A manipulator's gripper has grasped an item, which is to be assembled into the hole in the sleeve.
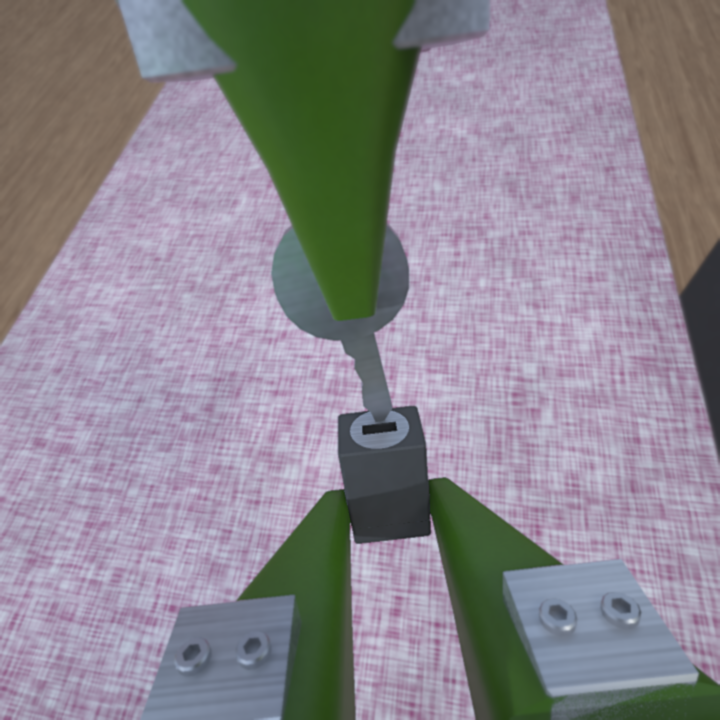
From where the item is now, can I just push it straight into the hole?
No. Swing the item's rear end 7° right, pivoting on its leading end. Move the item 3.3 mm to the near side. Then slide it straight in.
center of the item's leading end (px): (379, 417)
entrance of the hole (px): (379, 428)
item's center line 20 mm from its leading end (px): (359, 342)
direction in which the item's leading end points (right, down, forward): [0.23, 0.82, 0.52]
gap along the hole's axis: 0.3 mm
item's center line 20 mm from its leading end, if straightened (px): (370, 340)
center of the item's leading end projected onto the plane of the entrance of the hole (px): (379, 418)
